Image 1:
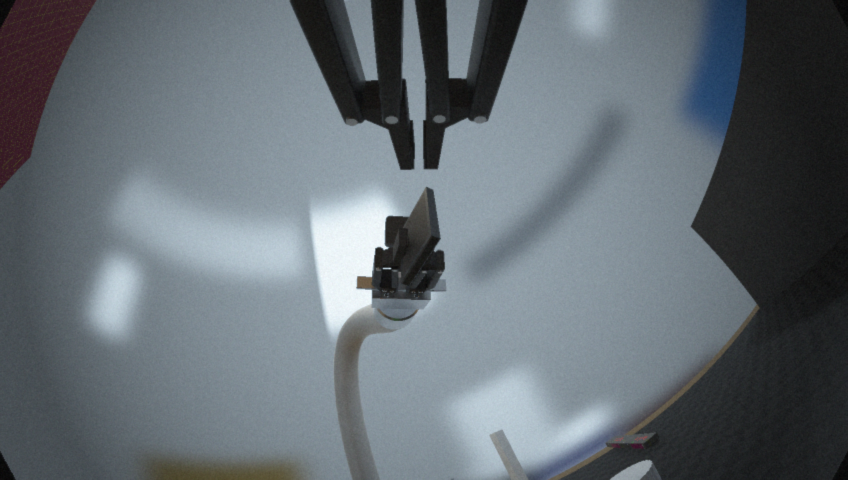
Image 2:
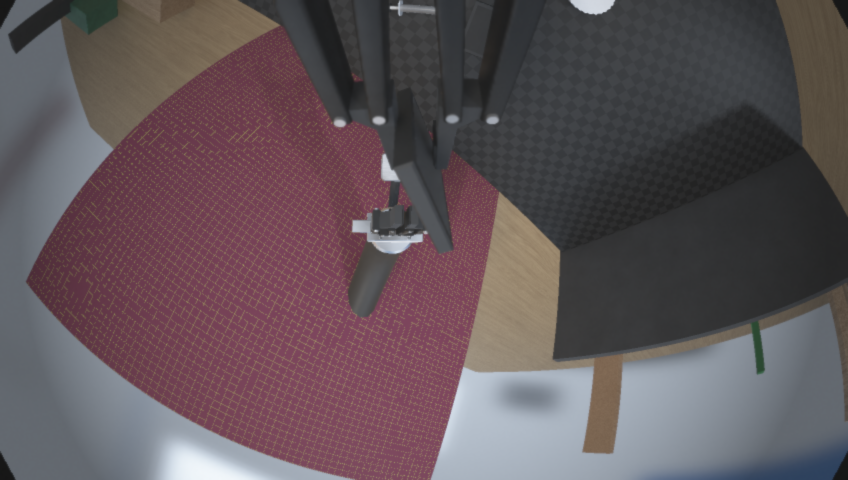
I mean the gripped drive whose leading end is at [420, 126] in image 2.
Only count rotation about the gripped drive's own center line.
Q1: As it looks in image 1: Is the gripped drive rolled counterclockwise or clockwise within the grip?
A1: clockwise
